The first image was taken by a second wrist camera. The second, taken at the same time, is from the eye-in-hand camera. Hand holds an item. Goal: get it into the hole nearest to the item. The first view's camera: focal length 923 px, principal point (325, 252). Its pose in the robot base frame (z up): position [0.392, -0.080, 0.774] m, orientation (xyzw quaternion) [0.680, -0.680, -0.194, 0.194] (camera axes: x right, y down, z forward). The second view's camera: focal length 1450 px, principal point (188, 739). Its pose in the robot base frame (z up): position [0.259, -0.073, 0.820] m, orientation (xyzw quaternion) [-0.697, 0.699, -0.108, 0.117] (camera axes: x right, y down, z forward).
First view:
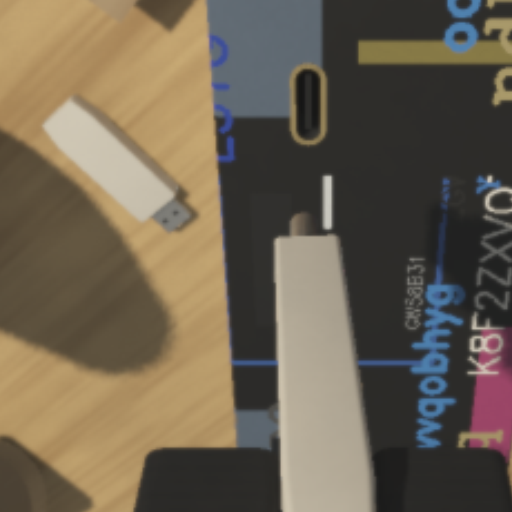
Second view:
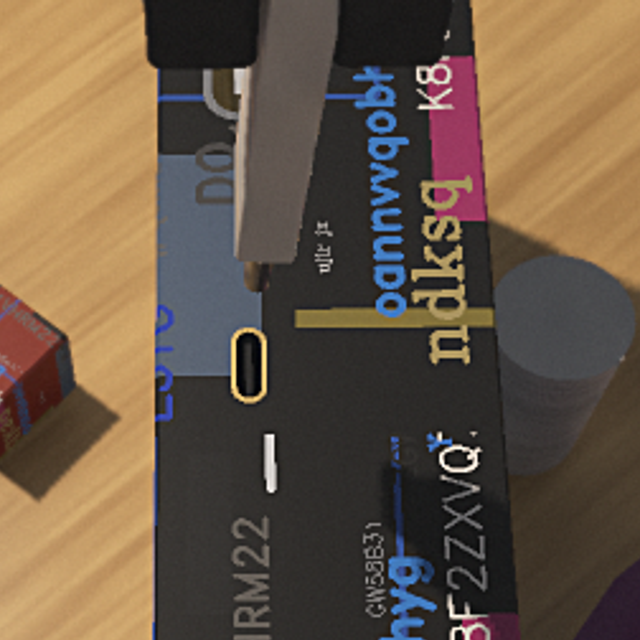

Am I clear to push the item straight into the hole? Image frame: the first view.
Not yet. Swing the item's back end 4° left, pivoting on its tip. Move the item 3.9 mm towards the camera. Then slide it straight in.
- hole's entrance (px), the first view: (308, 105)
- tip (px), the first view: (304, 250)
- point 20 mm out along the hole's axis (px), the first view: (304, 189)
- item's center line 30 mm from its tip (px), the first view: (324, 497)
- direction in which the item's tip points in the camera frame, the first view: [-0.06, -0.53, 0.85]
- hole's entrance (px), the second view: (249, 365)
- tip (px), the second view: (256, 257)
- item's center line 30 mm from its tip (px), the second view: (292, 13)
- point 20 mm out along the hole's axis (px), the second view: (254, 253)
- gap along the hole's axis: 24.6 mm
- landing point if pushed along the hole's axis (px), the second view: (249, 395)
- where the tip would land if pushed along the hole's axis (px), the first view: (308, 137)
